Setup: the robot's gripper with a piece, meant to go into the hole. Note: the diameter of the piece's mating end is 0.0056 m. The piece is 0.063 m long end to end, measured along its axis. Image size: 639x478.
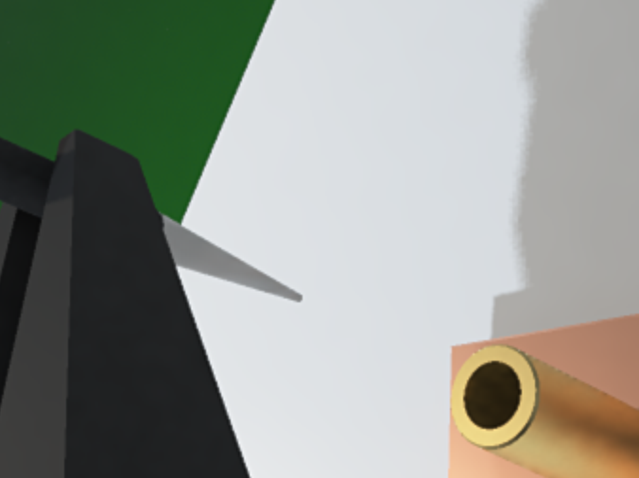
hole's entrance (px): (491, 394)
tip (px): (299, 298)
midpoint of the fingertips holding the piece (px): (75, 160)
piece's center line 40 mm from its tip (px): (55, 193)
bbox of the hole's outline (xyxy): [463, 361, 521, 429]
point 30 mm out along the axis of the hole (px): (331, 318)
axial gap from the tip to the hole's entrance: 35.5 mm
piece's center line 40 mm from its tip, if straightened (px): (42, 175)
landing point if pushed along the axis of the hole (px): (490, 389)
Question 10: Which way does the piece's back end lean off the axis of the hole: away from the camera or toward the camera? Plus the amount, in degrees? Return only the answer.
toward, 7.8°
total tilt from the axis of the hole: 8.0°
